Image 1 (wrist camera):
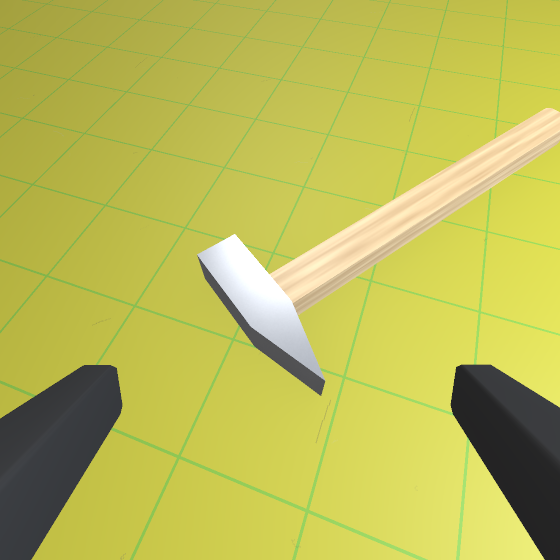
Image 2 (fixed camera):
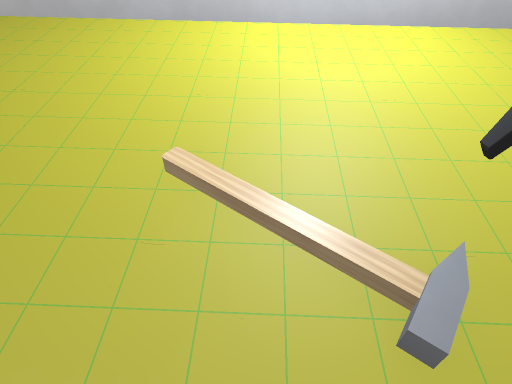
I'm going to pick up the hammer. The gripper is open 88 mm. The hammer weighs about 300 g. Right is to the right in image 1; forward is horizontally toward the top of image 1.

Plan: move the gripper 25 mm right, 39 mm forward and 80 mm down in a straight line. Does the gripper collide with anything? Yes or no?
Yes
